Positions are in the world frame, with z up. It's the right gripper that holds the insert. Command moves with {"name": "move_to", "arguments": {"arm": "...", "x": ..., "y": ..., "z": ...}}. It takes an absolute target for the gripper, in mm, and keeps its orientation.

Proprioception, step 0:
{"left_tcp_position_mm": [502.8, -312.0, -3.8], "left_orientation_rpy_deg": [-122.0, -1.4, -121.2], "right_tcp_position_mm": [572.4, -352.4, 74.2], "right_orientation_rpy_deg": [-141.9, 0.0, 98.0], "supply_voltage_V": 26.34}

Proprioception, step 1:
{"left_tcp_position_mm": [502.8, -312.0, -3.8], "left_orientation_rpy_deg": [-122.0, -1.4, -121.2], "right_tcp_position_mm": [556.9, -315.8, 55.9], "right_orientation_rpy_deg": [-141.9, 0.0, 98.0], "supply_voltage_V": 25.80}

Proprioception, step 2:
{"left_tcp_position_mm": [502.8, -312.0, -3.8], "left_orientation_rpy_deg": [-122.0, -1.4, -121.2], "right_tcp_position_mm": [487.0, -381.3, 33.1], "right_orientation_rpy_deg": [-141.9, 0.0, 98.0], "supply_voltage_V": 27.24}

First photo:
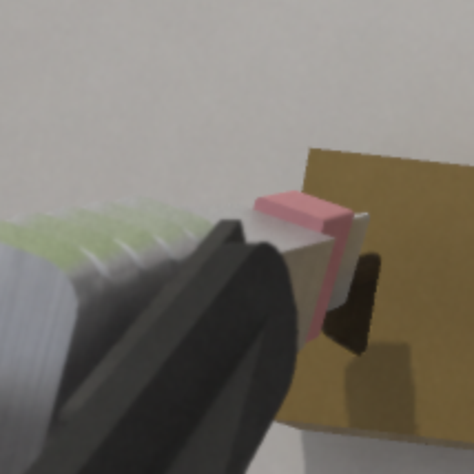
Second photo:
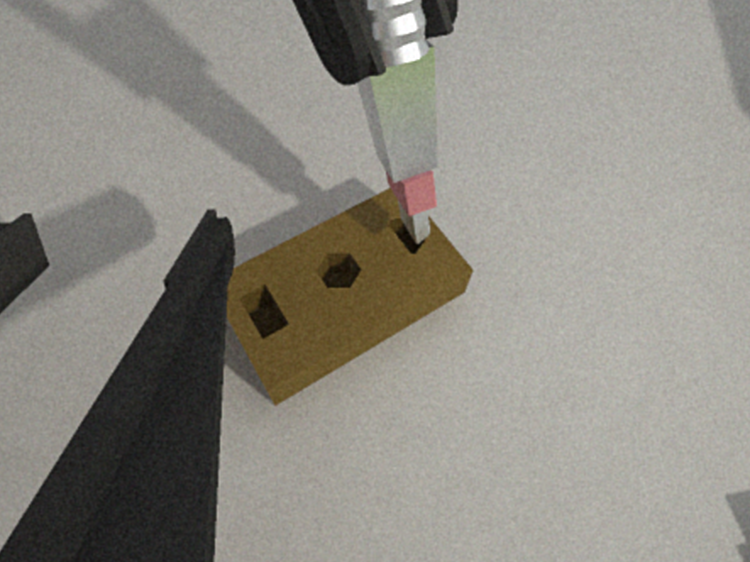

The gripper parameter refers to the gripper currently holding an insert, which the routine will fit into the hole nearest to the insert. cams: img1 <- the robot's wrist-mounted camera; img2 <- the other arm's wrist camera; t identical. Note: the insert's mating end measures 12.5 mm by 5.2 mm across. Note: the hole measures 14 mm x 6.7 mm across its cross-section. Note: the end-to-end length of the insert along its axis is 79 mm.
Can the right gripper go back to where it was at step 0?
{"name": "move_to", "arguments": {"arm": "right", "x": 572.4, "y": -352.4, "z": 74.2}}

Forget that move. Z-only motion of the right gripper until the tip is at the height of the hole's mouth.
{"name": "move_to", "arguments": {"arm": "right", "x": 487.0, "y": -381.3, "z": 23.7}}
